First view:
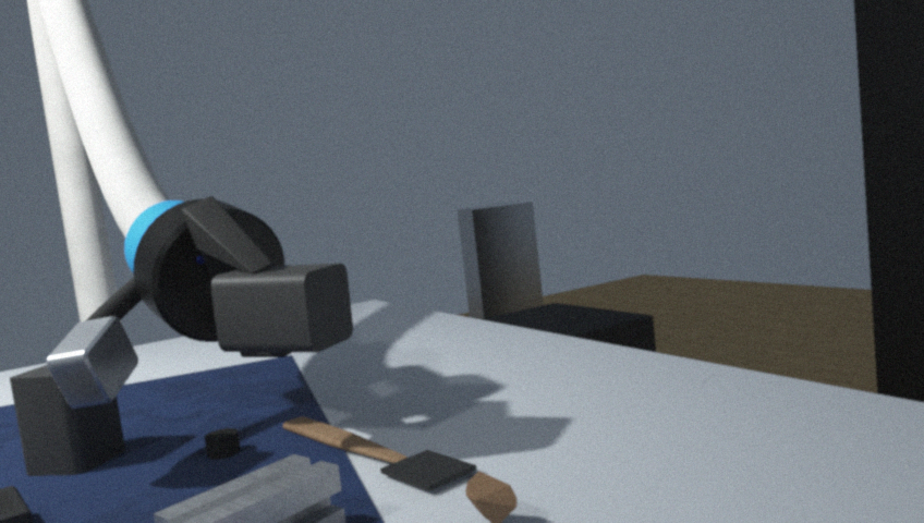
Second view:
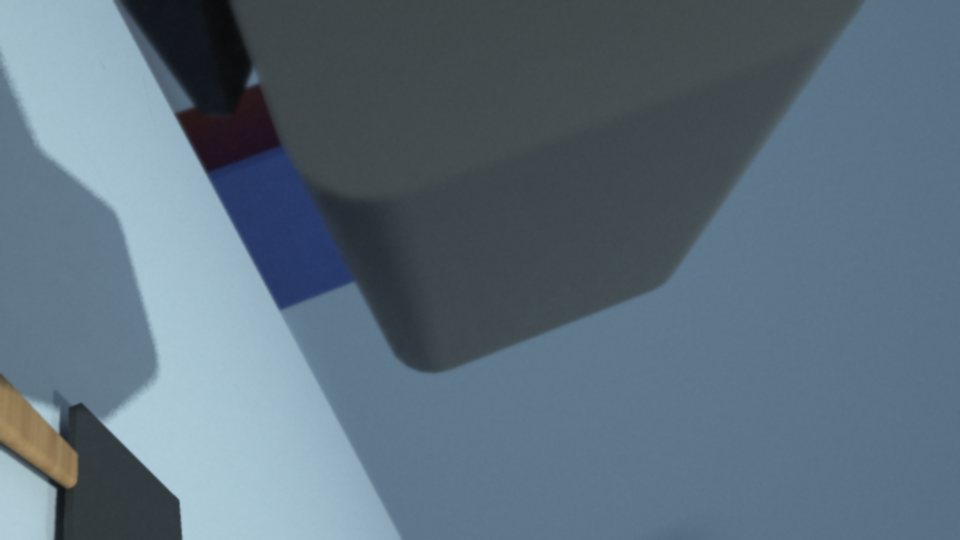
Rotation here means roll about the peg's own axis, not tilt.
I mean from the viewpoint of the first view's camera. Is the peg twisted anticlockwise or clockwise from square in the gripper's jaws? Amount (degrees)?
22 degrees clockwise
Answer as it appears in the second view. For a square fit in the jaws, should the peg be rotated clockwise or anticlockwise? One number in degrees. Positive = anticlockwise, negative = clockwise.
-22
